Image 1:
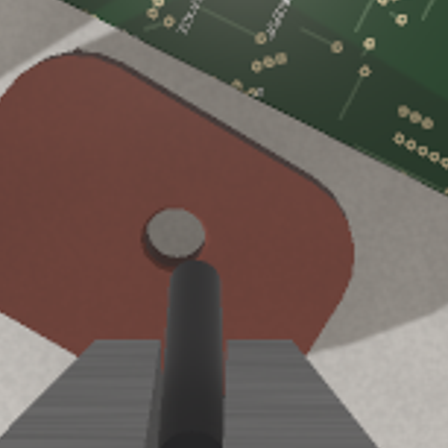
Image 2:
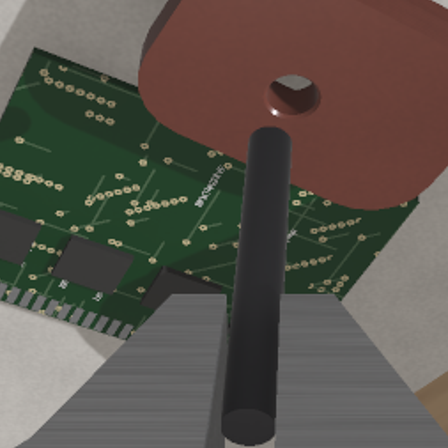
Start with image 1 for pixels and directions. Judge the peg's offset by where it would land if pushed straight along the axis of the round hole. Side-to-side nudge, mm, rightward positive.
-2.4 mm
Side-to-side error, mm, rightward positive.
2.4 mm
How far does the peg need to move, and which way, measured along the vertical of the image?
2.1 mm toward the top
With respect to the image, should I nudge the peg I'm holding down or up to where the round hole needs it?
up
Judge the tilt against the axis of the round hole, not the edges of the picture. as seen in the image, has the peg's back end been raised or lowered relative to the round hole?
it's been lowered.
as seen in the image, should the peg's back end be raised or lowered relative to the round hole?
it should be raised.
